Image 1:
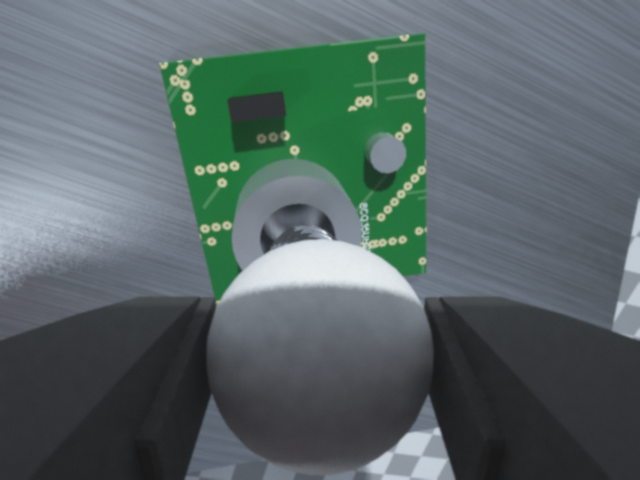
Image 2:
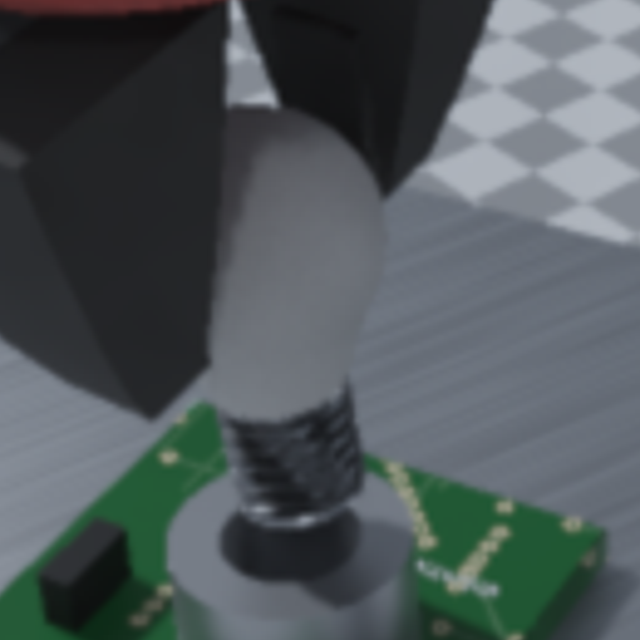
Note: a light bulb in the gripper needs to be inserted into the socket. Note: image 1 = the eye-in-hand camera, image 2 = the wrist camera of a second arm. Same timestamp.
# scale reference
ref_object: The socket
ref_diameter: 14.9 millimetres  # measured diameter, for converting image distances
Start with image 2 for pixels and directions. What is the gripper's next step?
Swing the light bulb's back end 5 deg right, pivoting on its leading end. Shift the light bulb 1.6 mm left. Then push it straight in.
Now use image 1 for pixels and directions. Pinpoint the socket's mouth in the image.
(298, 239)
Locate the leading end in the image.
(305, 259)
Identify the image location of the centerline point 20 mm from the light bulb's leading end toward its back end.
(313, 310)
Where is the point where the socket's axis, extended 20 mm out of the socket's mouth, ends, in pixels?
(307, 289)
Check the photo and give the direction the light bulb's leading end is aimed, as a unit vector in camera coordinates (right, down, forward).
[-0.09, -0.31, 0.95]
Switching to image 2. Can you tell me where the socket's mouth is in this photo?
(290, 536)
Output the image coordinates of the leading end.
(301, 488)
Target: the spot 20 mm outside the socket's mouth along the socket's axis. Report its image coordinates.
(274, 379)
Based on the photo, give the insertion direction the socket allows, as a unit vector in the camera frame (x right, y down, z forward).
[0.03, 0.83, 0.55]
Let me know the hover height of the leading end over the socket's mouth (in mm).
6.3
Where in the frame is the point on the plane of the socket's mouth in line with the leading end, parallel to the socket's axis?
(306, 536)
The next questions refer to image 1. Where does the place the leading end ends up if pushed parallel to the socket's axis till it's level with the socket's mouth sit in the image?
(302, 245)
